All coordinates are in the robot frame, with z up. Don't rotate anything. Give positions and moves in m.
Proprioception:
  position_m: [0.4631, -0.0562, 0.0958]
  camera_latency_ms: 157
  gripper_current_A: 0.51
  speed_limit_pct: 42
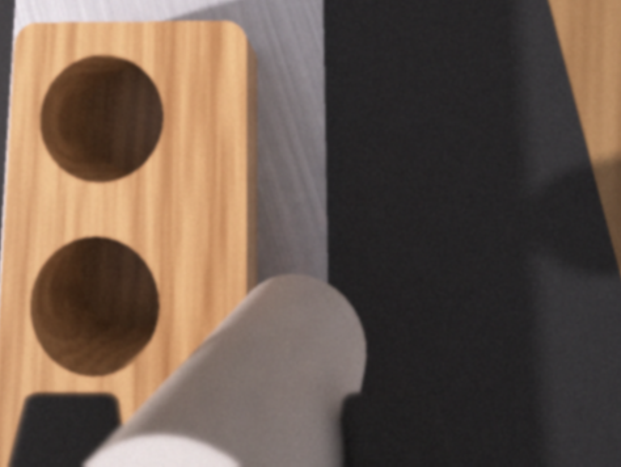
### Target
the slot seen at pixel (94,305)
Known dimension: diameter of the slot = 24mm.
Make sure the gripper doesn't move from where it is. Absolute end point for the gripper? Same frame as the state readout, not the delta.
[0.4631, -0.0562, 0.0958]
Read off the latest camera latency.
157 ms
